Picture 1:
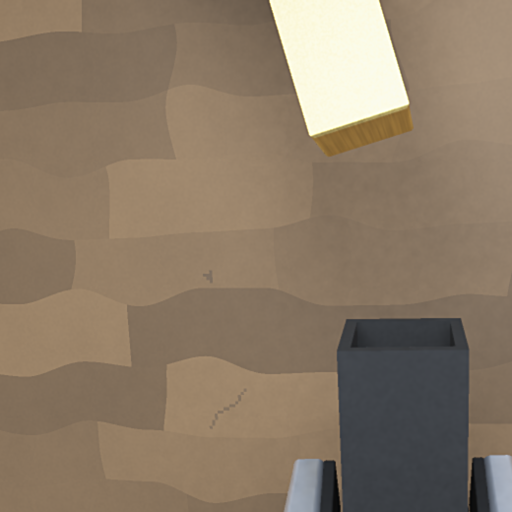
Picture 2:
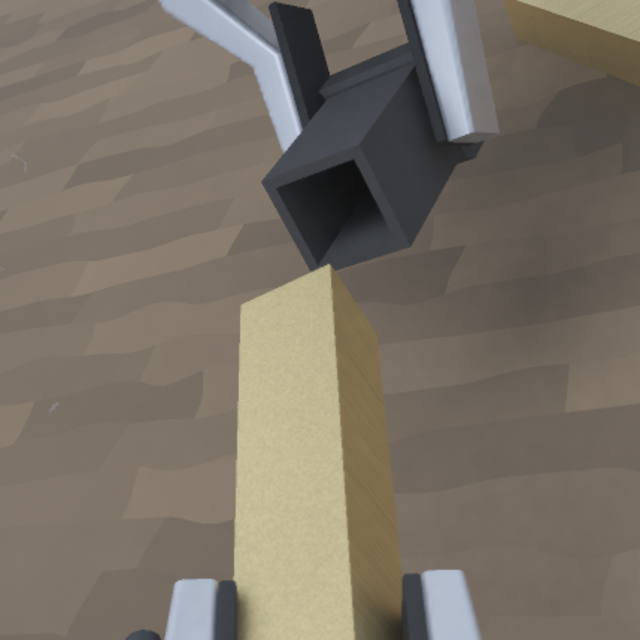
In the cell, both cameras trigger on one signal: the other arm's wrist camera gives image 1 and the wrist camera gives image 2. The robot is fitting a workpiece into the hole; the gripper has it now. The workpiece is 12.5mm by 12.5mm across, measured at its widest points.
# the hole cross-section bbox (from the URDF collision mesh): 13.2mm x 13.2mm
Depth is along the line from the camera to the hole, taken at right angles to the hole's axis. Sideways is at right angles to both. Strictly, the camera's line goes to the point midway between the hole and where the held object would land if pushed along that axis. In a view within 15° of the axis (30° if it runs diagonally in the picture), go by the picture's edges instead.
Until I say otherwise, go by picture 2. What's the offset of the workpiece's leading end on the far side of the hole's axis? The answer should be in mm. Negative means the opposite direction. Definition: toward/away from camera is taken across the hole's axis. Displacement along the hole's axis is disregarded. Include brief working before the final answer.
Picture 2: tip at (309, 317), hole at (335, 214)
Picture 1: tip at (365, 134), hole at (403, 333)
Let g be the gap along the axis, d the offset away from picture 2's camera, and s the offset to the right in picture 2
s ≈ 4.6 mm
In picture 2 it looks 12.3 mm out along the axis: 0.56 g + 0.83 d - 0.02 s = 12.3
In picture 1 it looks 25.6 mm out along the axis: 0.97 g + 0.14 d + 0.22 s = 25.6
Solving: g = 25.7 mm, d = -2.4 mm
=> -2.4
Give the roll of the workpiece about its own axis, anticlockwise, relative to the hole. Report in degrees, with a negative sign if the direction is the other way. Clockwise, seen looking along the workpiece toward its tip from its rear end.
-1
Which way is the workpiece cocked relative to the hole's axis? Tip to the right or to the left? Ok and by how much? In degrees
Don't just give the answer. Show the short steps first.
Tip at (309, 317)
30 mm back along its center line: (316, 492)
If it were straight, that would be at (215, 466)
The difference has a component of 98.3 px to the right
At about 9.36 px/mm, that's 98.3 / 9.36 = 10.5 mm
Its rear end leans asin(10.5 / 30) = 20° that way, so its tip points to the left
=> left, 20 degrees
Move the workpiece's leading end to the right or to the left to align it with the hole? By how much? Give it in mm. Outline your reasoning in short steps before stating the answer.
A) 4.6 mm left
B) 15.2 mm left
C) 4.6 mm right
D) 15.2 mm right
Tip at (309, 317), hole at (335, 214)
Gap along the axis ≈ 25.8 mm
Pushed straight in, it lands at (370, 220)
Its miss has a component of 32.7 px to the right
Scale that way ≈ 7.09 px/mm
Offset = 32.7 / 7.09 = 4.6 mm
=> A
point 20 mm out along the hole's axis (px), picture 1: (401, 181)
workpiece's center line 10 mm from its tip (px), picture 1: (343, 58)
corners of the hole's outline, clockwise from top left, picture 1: (356, 321), (450, 320), (455, 346), (350, 347)
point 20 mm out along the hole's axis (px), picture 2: (286, 286)
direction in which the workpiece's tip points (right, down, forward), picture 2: [-0.01, -0.68, 0.73]
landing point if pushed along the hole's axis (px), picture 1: (370, 328)
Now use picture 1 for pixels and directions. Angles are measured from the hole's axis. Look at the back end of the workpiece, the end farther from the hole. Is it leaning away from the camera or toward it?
Away
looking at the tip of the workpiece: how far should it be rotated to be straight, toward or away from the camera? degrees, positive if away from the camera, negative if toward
+15°
